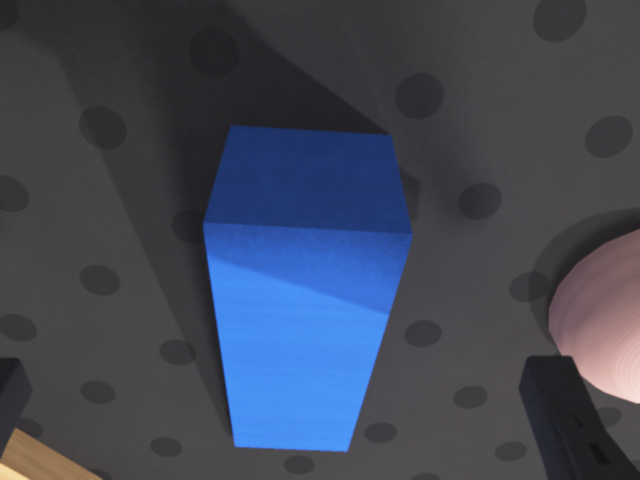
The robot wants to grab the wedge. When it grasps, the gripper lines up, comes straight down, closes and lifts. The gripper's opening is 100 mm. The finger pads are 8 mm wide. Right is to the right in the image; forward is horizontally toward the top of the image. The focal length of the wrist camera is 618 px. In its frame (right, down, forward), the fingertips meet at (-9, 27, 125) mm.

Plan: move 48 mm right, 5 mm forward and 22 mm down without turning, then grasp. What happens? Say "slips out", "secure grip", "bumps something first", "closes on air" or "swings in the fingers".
bumps something first

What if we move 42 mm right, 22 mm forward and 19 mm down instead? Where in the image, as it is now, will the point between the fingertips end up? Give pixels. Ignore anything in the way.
(480, 230)

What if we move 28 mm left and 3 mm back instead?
(138, 383)

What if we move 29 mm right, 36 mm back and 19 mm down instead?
(394, 416)
